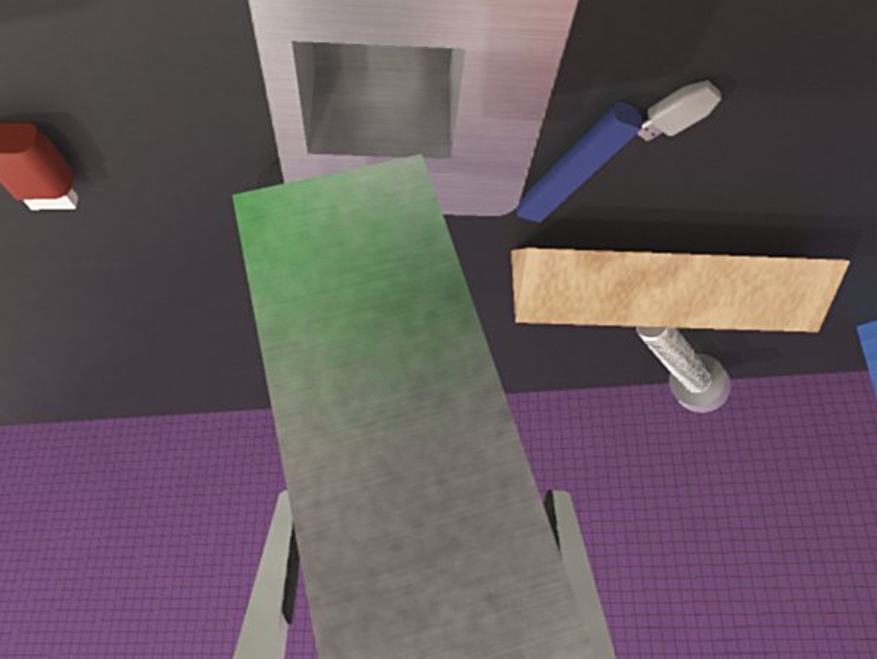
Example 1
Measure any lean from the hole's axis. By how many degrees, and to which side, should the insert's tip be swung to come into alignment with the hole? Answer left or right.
15 degrees, right
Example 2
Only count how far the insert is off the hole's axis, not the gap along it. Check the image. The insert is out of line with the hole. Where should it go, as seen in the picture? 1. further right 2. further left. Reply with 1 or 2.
1
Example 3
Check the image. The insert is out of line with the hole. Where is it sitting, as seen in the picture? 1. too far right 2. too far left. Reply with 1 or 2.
2
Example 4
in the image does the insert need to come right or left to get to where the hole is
right
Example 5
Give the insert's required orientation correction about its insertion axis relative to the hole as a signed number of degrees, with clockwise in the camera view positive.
3°
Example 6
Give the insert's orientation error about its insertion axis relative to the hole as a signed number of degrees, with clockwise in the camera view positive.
-3°
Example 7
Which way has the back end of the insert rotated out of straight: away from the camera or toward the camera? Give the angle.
Toward the camera, 3°
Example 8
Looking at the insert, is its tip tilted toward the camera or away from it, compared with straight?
away
